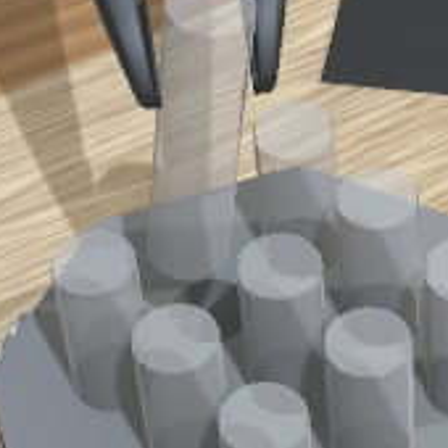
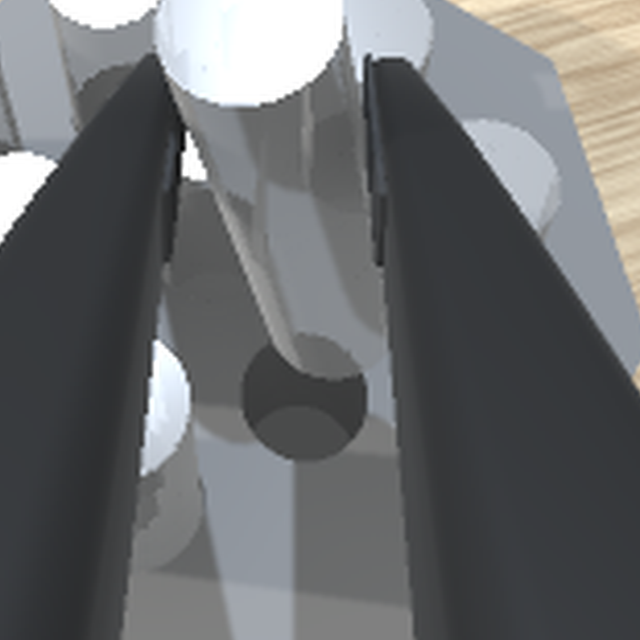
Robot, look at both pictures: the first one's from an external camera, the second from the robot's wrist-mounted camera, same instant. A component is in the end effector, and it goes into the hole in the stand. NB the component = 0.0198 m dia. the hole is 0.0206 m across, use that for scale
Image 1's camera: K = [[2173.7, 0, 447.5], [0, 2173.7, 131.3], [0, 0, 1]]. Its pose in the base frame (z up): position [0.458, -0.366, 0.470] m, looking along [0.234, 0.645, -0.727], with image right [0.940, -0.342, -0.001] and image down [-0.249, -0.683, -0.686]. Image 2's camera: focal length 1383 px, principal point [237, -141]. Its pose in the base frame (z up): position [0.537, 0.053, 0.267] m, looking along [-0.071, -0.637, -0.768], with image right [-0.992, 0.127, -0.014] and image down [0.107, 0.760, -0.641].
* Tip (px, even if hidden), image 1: [187, 252]
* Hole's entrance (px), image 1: [210, 310]
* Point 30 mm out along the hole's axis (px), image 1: [200, 233]
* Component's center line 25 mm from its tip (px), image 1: [194, 181]
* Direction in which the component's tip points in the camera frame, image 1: [-0.15, 0.70, 0.70]
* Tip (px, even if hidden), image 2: [334, 314]
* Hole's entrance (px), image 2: [304, 395]
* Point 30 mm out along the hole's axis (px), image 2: [309, 325]
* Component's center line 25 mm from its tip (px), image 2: [313, 243]
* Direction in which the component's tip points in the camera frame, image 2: [0.17, 0.63, 0.76]
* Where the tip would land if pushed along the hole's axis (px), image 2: [328, 378]
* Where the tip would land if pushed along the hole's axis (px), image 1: [196, 321]
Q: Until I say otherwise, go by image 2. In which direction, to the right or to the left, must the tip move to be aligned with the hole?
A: Left
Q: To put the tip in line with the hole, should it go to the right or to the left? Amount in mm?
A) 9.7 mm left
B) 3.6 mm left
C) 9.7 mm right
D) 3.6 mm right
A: B
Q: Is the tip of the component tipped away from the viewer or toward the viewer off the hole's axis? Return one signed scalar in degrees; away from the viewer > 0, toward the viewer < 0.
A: 1
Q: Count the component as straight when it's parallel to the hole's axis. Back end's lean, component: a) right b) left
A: b
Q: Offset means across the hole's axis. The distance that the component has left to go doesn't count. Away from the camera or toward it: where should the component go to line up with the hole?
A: Toward it
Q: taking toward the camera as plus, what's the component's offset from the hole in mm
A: -3.3 mm
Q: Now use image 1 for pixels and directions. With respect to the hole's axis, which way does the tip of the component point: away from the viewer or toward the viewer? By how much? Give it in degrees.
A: 0°
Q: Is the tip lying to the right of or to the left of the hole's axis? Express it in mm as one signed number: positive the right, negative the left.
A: -3.8
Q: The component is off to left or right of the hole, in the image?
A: Left
